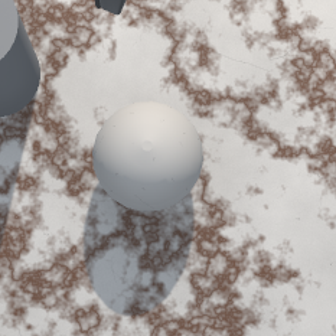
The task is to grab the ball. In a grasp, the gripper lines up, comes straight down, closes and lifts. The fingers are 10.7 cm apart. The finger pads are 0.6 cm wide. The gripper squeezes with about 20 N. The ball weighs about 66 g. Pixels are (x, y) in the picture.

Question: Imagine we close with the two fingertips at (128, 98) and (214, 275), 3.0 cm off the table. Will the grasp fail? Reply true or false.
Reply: false
